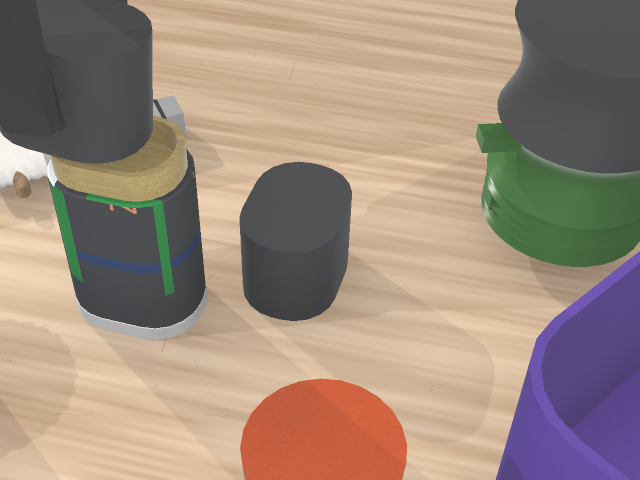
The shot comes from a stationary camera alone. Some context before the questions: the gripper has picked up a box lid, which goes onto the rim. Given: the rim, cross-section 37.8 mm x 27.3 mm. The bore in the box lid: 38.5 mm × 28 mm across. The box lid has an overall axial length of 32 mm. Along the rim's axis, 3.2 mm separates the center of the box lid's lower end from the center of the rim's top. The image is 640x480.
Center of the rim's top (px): (117, 140)
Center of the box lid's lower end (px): (76, 124)
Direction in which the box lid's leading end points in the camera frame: [-0.11, 0.74, 0.66]
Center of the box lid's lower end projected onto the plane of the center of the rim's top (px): (78, 133)
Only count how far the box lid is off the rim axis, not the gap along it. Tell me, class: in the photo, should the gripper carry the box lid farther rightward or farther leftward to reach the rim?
It should carry it farther rightward.
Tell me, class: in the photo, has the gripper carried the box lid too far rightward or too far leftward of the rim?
It has carried it too far leftward.
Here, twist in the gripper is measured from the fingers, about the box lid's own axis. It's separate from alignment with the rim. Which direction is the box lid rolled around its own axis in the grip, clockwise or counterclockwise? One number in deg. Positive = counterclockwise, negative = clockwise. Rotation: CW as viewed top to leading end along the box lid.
0
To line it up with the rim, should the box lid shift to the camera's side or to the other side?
the camera's side
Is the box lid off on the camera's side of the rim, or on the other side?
the other side
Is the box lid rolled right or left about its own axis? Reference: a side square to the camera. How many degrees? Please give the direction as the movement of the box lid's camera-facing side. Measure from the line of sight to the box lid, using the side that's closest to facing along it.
28 degrees left
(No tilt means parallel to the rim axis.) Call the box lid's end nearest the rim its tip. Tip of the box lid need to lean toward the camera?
No
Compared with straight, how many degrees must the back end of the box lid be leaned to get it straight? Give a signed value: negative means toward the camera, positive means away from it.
-2°
